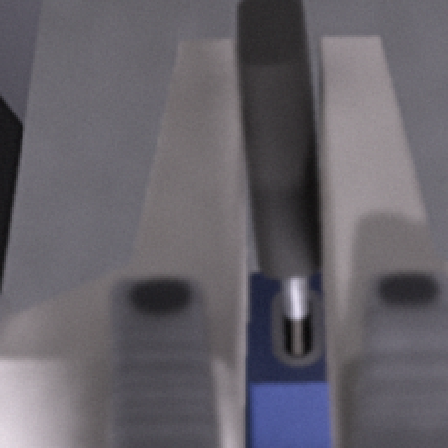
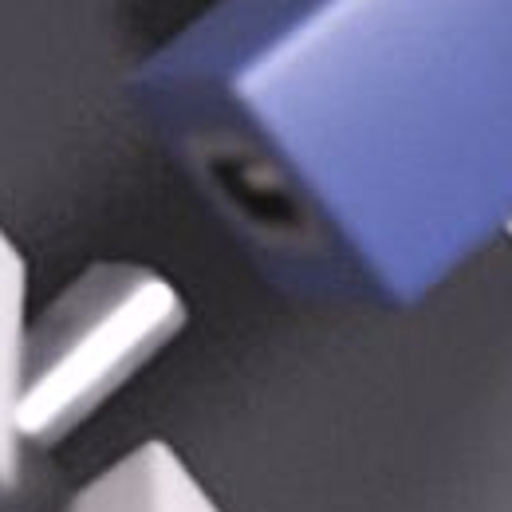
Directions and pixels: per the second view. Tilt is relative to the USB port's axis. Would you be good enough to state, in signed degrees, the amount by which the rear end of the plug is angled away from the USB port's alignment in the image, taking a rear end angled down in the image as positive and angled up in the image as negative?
+3°
